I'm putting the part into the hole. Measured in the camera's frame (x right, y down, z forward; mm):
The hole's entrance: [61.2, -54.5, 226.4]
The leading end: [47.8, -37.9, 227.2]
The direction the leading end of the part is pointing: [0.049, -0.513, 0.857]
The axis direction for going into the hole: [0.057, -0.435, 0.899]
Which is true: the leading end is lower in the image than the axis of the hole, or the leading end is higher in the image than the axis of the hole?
lower
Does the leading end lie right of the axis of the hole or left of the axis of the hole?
left
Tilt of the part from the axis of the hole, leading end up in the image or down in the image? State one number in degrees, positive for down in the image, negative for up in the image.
-5
